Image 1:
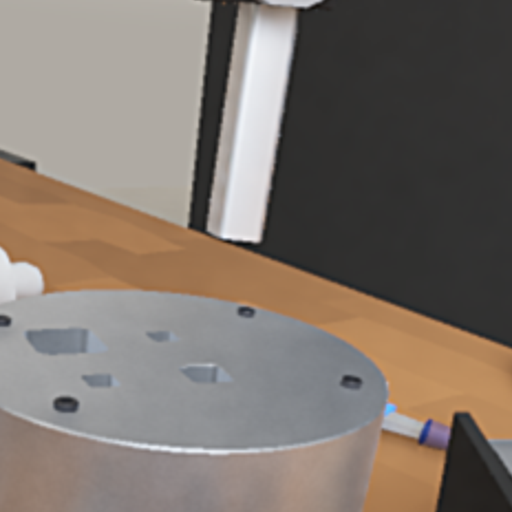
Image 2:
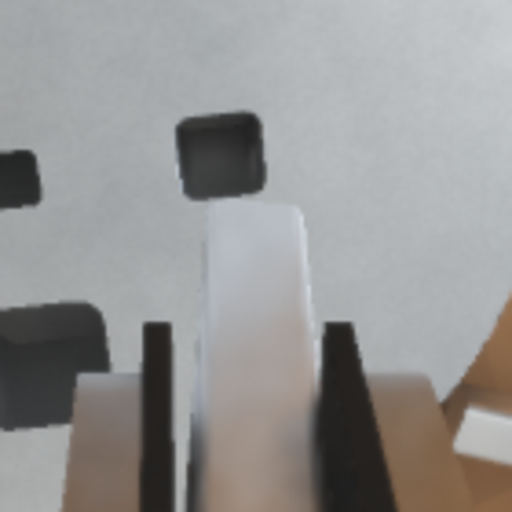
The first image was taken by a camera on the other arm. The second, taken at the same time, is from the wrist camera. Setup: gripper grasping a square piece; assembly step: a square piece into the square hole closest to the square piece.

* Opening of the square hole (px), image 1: (206, 373)
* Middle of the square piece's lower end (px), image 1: (233, 235)
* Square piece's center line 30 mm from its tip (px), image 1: (262, 51)
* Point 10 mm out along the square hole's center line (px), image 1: (212, 324)
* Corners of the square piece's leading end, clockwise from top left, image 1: (204, 229), (247, 234), (263, 242), (218, 237)
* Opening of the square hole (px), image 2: (220, 156)
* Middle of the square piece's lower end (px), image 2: (252, 248)
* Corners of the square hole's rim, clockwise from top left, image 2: (173, 120), (259, 110), (267, 192), (182, 201)
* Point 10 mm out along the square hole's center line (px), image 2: (225, 192)
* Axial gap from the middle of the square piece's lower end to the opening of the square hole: 27.0 mm
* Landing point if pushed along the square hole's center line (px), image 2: (234, 142)
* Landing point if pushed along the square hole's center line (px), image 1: (215, 376)
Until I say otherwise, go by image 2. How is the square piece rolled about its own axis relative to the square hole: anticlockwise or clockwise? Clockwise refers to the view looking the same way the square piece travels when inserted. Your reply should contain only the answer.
Clockwise
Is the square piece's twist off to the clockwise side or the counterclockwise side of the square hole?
clockwise
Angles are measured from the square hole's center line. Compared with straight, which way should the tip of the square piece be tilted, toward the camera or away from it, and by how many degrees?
Toward the camera, 4°
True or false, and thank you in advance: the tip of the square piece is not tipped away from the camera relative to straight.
False
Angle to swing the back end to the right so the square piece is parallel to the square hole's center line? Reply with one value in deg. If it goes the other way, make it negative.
3
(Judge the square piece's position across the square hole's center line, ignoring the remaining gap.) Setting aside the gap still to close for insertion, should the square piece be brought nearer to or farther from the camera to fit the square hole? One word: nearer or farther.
farther
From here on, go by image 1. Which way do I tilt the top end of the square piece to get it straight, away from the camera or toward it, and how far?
Toward the camera, 5 degrees
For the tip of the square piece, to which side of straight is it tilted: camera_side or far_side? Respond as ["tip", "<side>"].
["tip", "camera_side"]
